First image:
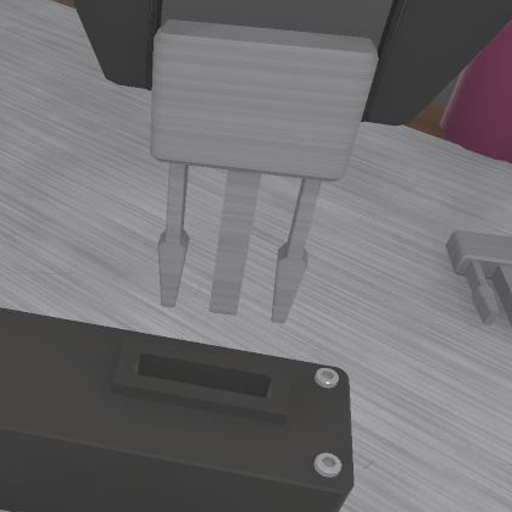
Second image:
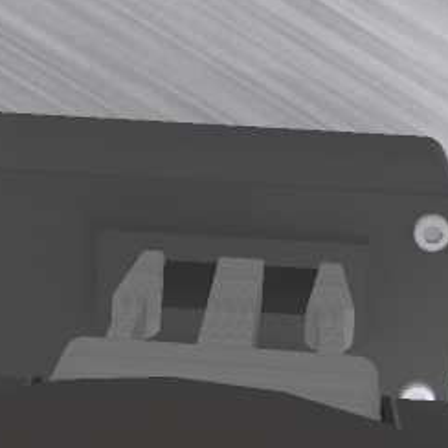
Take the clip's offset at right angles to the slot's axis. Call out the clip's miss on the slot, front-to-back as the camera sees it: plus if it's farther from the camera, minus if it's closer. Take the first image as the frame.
+7 mm

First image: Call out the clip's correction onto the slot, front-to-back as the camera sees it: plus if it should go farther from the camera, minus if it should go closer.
-7 mm

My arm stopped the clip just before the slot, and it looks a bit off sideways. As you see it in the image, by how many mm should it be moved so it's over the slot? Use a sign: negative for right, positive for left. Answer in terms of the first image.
+1 mm

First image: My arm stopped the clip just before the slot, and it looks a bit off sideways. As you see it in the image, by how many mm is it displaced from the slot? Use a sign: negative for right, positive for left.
-1 mm

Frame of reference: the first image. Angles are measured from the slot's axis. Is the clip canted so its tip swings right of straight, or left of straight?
Right

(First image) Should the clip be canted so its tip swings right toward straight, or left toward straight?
Left

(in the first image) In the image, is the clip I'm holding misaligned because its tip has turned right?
Yes
